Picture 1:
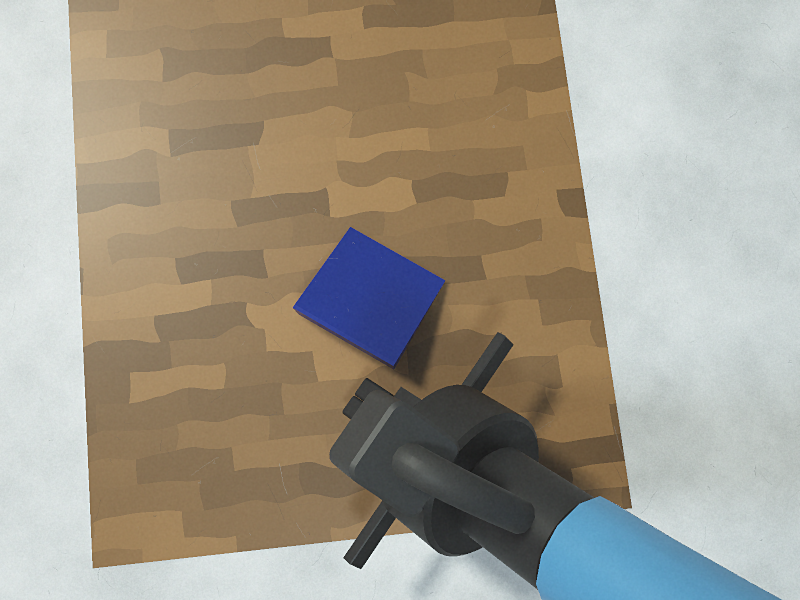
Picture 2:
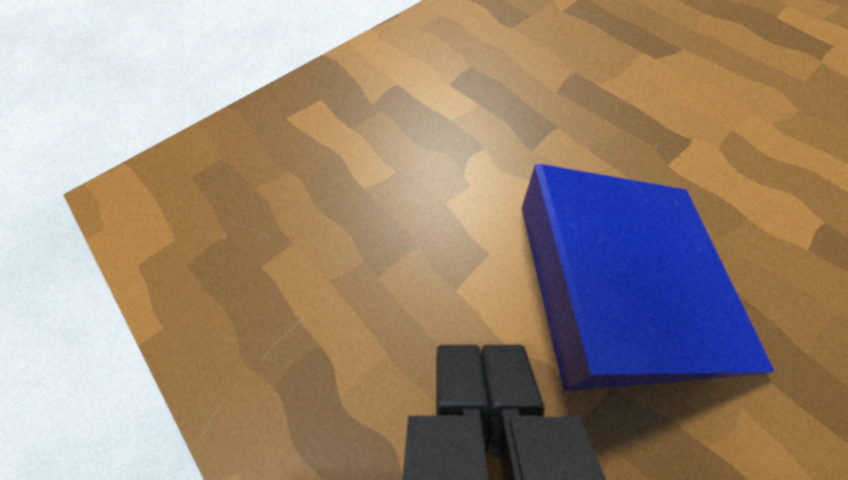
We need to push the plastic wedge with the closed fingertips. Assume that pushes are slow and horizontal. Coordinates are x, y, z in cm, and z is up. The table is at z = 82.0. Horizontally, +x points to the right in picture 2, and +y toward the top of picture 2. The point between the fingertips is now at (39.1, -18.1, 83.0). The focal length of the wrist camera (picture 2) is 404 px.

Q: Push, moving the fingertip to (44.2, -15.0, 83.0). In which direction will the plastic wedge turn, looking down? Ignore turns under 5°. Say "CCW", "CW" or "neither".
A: CCW

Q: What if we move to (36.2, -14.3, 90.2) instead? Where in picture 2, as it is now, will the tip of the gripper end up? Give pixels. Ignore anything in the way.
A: (310, 11)

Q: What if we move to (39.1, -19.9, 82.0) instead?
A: (481, 446)

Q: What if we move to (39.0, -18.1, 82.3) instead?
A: (472, 374)

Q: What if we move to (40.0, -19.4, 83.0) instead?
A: (522, 422)
